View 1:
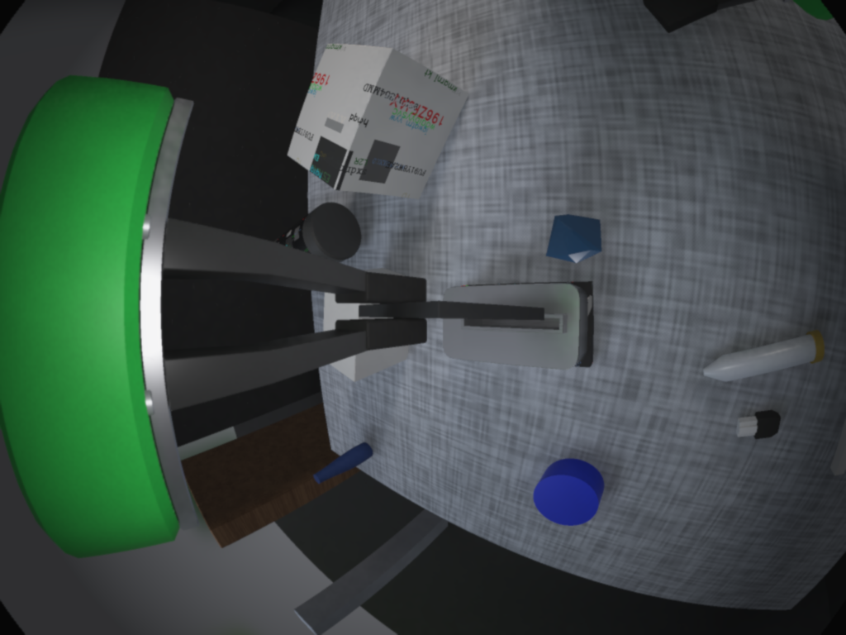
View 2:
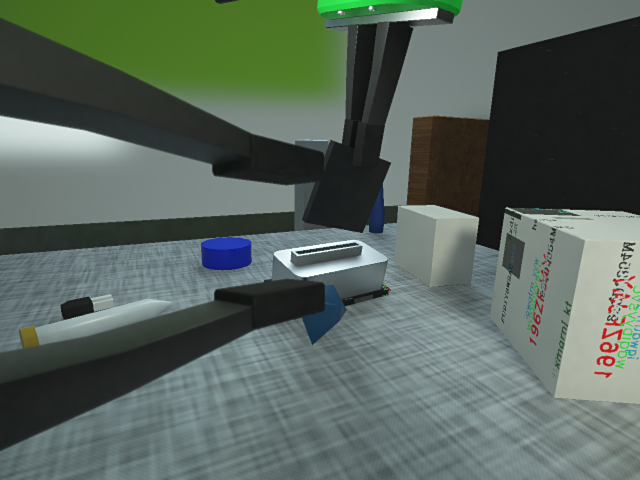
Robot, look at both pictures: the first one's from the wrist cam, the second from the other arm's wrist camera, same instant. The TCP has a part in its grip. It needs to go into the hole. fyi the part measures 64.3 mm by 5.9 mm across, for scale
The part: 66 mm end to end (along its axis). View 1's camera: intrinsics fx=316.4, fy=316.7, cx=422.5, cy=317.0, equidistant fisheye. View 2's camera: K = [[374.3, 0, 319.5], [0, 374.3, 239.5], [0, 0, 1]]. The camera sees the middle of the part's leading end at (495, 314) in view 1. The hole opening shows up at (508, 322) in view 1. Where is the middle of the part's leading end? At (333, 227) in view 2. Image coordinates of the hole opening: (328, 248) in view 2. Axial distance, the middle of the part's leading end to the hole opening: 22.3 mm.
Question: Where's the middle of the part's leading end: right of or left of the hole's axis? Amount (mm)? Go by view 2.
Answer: Right, 2 mm
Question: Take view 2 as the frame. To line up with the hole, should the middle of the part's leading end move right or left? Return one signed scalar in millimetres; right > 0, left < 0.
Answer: -2
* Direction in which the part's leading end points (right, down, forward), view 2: [-0.34, 0.91, 0.25]
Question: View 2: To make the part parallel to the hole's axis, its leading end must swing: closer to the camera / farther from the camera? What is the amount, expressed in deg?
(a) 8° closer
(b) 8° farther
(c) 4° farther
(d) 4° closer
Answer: b
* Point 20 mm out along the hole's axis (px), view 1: (494, 323)
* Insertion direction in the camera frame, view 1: [0.63, -0.02, 0.78]
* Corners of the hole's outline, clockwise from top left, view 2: (294, 251), (355, 242), (359, 245), (298, 254)
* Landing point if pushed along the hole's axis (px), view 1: (511, 313)
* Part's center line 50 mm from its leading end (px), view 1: (421, 311)
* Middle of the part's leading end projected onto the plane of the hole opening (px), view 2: (330, 250)
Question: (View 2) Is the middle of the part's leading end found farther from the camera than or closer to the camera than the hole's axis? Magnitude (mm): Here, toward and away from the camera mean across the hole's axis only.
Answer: Closer, 5 mm
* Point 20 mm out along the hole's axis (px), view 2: (331, 227)
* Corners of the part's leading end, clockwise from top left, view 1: (456, 309), (544, 307), (544, 320), (456, 318)
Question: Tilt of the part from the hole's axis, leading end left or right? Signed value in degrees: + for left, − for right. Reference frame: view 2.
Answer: 13
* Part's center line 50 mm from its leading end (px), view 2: (355, 170)
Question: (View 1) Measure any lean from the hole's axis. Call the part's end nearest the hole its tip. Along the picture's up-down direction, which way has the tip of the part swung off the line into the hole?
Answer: Downward
